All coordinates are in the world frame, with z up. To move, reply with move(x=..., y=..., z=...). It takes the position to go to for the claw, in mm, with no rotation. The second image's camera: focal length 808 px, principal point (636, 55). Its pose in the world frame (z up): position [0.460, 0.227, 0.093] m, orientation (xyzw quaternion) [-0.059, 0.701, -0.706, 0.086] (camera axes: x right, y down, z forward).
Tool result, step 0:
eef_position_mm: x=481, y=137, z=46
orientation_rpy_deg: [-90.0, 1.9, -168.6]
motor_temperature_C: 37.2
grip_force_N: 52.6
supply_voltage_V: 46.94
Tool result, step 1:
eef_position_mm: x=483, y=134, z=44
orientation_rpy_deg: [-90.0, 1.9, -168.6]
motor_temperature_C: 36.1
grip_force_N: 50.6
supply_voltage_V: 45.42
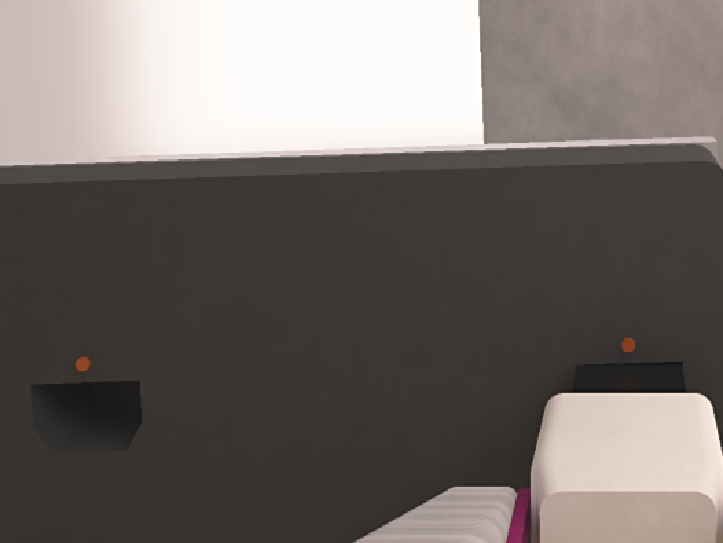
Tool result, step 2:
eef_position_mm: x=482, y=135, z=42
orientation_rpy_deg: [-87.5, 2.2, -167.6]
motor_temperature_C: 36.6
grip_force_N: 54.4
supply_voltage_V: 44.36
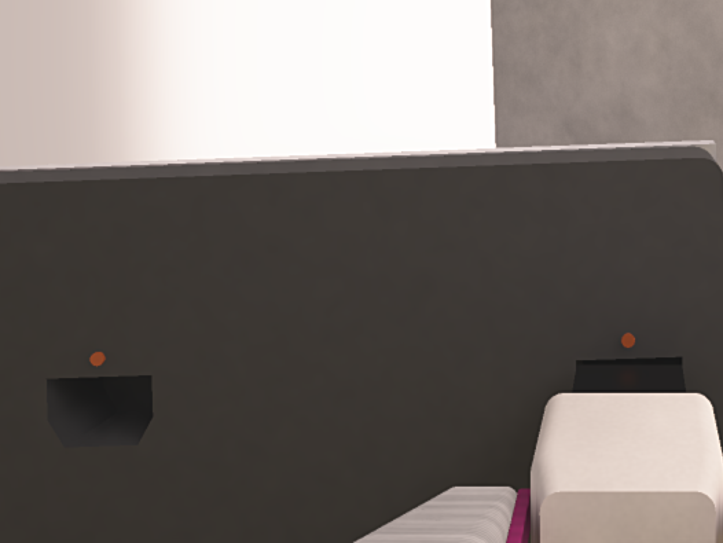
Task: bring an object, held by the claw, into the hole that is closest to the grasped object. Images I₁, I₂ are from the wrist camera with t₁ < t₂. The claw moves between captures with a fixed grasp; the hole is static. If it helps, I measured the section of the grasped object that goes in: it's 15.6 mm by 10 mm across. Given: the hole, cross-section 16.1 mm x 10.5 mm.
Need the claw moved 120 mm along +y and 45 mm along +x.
move(x=527, y=255, z=42)
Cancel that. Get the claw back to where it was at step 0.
move(x=481, y=137, z=46)
